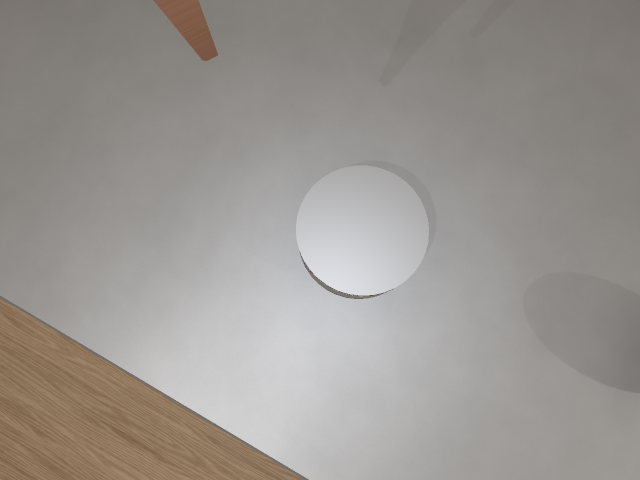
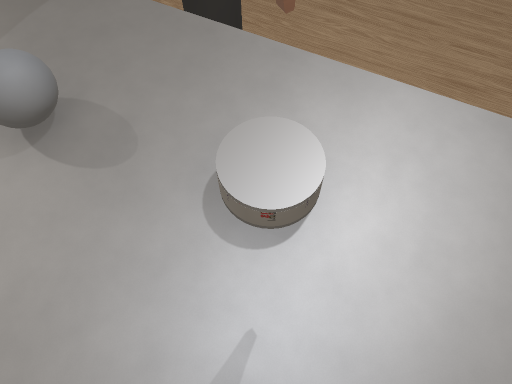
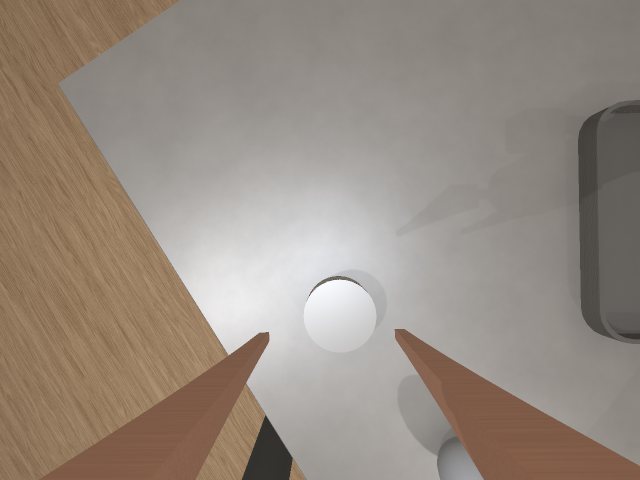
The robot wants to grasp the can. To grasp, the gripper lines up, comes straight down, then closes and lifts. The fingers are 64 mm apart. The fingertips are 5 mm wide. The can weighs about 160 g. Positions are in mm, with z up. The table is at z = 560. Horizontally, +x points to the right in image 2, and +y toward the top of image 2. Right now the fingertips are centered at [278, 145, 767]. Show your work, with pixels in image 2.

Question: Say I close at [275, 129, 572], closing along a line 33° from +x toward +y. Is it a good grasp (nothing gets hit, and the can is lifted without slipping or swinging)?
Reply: Open fingertips: [271, 243] and [338, 201]
Their height above the table: 12 mm
Way in: clear.
Between the pads: nothing. They close 5 mm to the side of it.
Answer: No.
